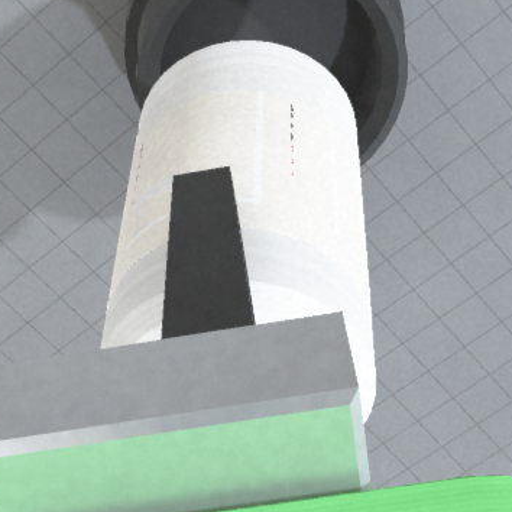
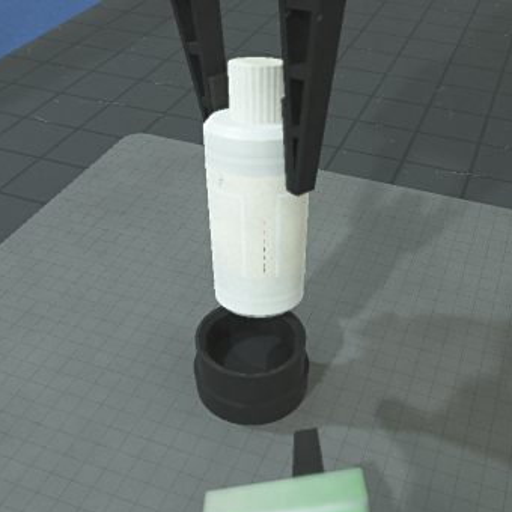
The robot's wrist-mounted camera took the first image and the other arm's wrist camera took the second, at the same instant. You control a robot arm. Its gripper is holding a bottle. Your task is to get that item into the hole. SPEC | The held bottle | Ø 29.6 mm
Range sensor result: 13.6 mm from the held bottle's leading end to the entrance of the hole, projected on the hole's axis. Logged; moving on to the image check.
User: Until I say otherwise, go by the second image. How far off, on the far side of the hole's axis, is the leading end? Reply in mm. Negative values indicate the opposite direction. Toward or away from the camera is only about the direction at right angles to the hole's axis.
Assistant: +3.7

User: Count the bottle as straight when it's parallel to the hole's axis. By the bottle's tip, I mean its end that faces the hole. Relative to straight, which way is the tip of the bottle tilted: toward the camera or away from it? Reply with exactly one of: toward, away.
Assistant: toward

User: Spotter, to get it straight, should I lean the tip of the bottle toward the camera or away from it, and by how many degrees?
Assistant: Away from the camera, 11°

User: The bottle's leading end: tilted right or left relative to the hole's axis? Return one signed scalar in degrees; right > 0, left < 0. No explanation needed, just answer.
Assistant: 0

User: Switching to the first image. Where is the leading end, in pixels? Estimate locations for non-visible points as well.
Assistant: [247, 129]

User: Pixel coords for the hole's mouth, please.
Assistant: [271, 80]

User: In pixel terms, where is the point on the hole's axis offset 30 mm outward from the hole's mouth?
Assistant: [293, 165]

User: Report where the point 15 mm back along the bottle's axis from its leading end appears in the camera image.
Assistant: [244, 192]

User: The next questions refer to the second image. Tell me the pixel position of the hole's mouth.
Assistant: [250, 336]

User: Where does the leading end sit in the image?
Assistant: [259, 298]

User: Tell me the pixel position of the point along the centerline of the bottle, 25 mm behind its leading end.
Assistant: [258, 223]

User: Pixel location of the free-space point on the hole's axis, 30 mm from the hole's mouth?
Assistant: [248, 263]

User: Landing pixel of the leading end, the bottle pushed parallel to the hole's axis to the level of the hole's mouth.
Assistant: [259, 328]

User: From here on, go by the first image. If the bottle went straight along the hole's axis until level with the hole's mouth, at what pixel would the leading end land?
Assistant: [240, 93]
